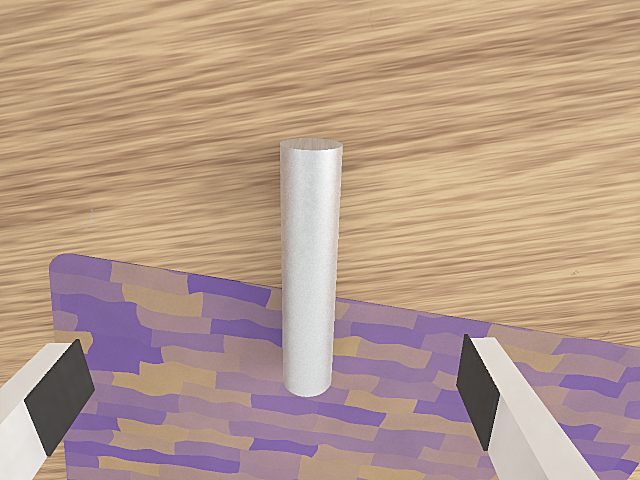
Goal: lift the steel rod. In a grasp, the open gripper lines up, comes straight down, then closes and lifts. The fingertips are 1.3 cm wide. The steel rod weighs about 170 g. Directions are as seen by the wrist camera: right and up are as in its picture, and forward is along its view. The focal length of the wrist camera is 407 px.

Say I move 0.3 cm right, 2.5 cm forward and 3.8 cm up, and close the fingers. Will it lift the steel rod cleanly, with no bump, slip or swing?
No.

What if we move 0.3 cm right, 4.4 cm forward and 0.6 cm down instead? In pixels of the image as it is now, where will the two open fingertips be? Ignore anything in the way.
(176, 341) and (421, 338)

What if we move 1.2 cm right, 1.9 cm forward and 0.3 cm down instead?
(178, 352) and (482, 348)

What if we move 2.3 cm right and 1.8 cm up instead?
(199, 279) and (571, 274)

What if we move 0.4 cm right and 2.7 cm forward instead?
(159, 334) and (442, 331)

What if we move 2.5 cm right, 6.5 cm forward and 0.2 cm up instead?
(257, 304) and (467, 302)

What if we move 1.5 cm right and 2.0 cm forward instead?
(191, 340) and (490, 336)
